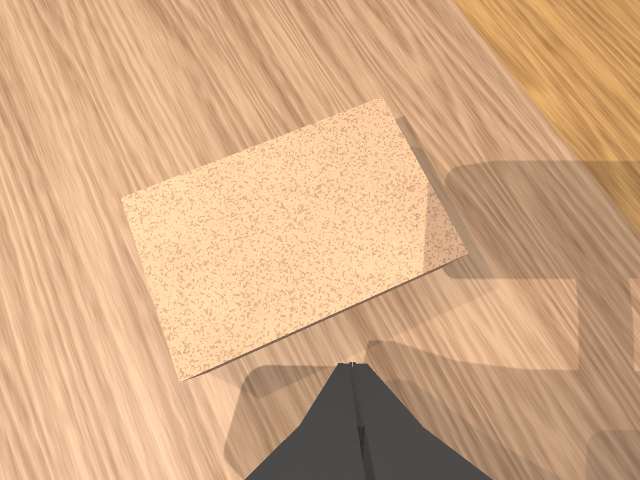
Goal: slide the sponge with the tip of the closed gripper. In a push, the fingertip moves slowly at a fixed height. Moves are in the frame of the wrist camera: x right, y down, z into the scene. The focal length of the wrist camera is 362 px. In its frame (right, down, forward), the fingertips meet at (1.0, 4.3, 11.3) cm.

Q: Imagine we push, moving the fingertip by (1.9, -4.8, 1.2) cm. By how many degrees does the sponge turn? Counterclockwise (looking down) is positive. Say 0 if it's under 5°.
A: 22
